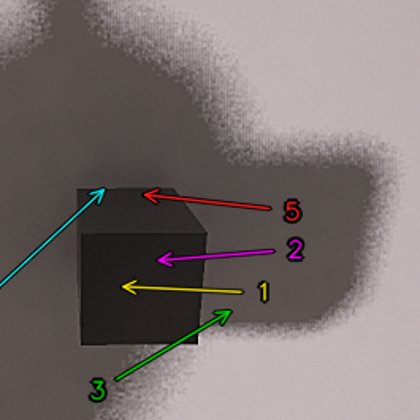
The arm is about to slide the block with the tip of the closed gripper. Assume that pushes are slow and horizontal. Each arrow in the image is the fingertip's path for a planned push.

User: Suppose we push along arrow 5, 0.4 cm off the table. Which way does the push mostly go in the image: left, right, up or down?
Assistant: left

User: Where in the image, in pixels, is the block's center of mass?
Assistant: [131, 259]

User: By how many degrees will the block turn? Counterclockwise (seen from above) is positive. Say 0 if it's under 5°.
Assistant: 43
